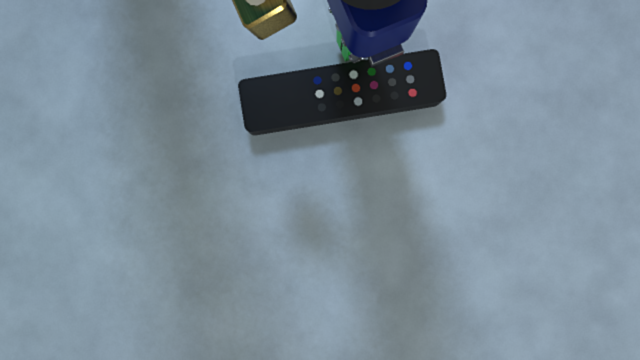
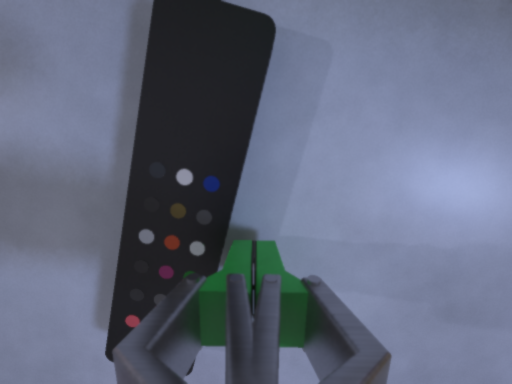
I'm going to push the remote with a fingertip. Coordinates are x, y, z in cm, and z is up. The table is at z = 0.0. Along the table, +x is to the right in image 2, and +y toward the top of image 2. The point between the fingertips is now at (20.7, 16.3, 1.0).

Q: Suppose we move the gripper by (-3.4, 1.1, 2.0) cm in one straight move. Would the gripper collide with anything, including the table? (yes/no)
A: yes

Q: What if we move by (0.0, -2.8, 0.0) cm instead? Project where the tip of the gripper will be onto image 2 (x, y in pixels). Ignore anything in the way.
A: (254, 306)
